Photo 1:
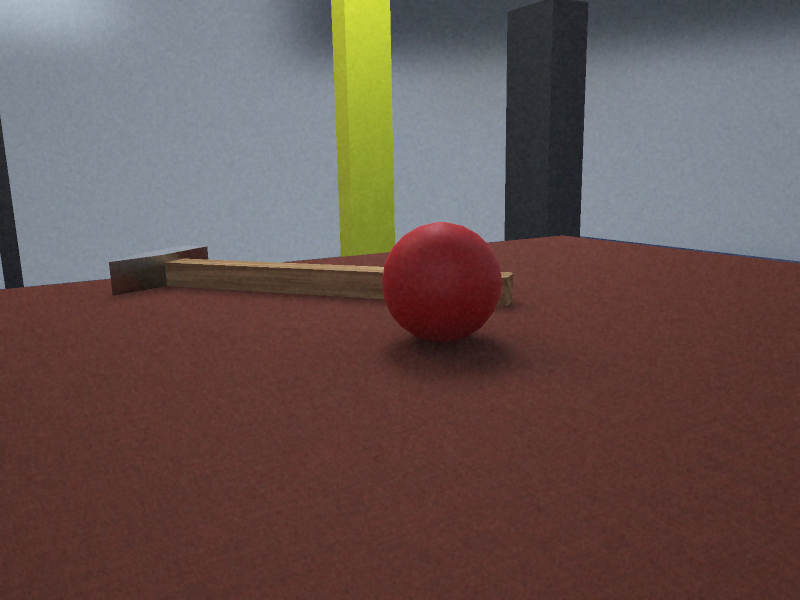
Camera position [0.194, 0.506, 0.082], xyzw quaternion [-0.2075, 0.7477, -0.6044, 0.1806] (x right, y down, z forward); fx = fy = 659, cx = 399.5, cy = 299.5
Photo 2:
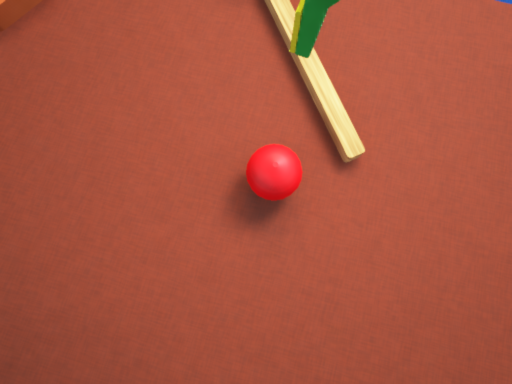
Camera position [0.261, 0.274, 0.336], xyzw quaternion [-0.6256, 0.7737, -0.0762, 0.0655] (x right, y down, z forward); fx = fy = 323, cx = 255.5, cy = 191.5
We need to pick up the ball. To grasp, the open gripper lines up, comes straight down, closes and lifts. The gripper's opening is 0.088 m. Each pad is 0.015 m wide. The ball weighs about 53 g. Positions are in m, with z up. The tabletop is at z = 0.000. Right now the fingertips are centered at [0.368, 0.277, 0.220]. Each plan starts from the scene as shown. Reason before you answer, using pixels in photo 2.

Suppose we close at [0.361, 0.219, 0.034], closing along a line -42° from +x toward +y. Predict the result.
Open fingertips: [269, 182] and [311, 108]
Their height above the table: 0.034 m
Way in: a finger hits the ball at [266, 177].
Answer: A finger hits the ball on the way in.

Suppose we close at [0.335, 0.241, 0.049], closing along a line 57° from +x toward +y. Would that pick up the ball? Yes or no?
Open fingertips: [231, 152] and [320, 186]
Their height above the table: 0.049 m
Way in: clear.
The fingers overlap it by 0.006 m from their tips.
They meet a corner or a slope.
That's too steep for friction to hold.
Answer: No
